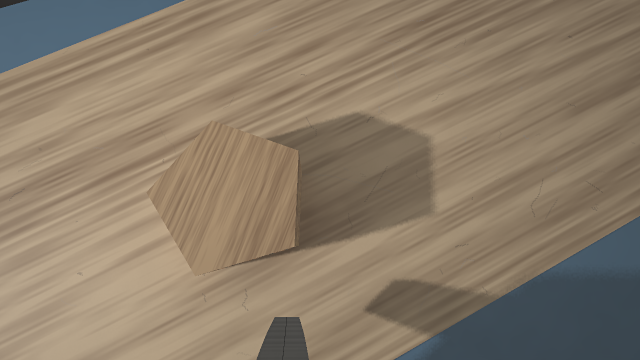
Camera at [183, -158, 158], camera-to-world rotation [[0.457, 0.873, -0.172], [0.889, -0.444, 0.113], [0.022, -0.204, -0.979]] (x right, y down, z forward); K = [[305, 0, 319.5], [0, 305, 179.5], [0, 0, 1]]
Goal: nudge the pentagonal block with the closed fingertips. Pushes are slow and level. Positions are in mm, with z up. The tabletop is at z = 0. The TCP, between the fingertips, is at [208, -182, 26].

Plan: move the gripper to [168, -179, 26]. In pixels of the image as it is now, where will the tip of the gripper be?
[252, 236]

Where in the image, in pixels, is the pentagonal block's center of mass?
[240, 201]

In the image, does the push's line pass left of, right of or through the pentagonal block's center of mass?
Through it

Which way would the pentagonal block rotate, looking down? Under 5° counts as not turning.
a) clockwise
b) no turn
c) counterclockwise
b
